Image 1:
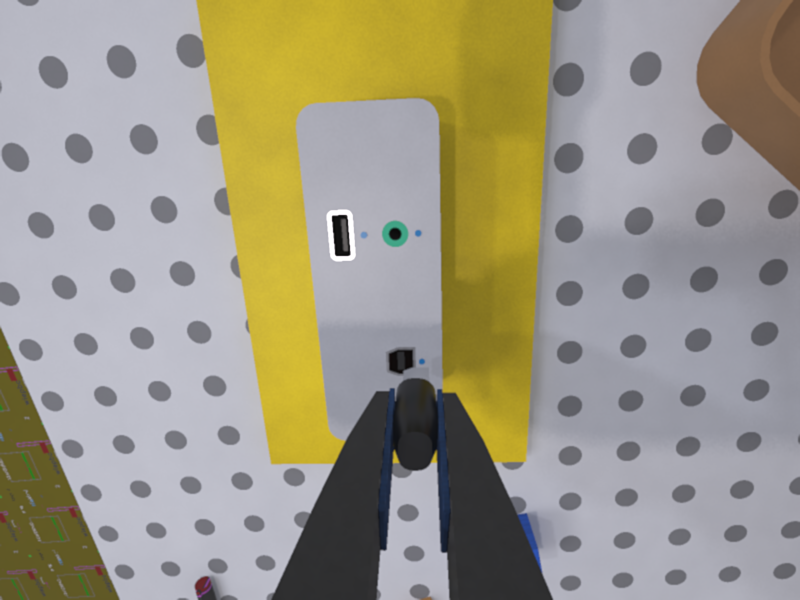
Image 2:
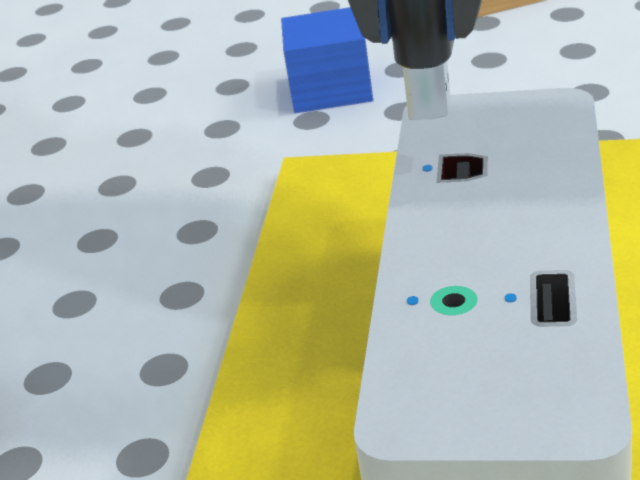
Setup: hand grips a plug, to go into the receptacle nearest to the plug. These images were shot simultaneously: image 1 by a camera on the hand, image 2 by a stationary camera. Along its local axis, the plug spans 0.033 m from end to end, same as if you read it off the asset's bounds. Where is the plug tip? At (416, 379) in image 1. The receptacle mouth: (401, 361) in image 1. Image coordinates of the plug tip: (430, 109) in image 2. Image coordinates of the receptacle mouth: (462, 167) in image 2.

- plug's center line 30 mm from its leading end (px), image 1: (415, 443)
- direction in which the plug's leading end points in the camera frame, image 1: [0.04, -0.30, 0.95]
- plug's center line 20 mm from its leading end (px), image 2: (420, 11)
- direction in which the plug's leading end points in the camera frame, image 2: [0.14, 0.81, 0.56]
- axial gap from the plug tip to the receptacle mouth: 13.7 mm
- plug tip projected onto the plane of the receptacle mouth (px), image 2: (436, 170)
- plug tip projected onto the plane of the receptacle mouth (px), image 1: (416, 359)
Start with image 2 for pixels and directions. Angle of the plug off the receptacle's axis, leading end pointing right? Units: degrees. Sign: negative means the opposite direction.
0
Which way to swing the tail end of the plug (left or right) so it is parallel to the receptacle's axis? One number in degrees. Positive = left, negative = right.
0
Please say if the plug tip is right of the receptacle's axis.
no
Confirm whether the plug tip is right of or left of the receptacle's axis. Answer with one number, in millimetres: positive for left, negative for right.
5.1
